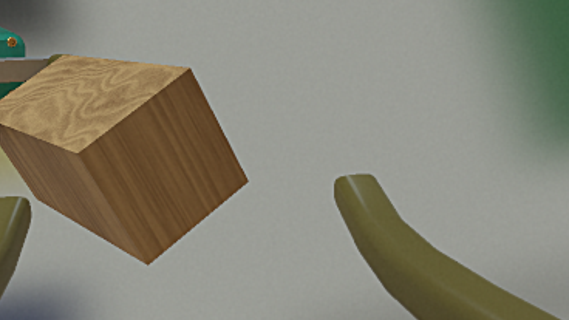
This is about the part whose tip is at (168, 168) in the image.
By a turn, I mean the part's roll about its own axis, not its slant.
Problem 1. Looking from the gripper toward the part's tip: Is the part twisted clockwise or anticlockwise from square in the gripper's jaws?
clockwise
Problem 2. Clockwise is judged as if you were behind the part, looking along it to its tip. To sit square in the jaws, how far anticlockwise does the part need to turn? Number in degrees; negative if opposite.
31.0
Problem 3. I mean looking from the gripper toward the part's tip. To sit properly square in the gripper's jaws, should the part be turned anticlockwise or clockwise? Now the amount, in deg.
31.0 degrees anticlockwise
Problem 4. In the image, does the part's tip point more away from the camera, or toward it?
toward
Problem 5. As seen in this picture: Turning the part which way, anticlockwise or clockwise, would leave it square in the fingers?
clockwise
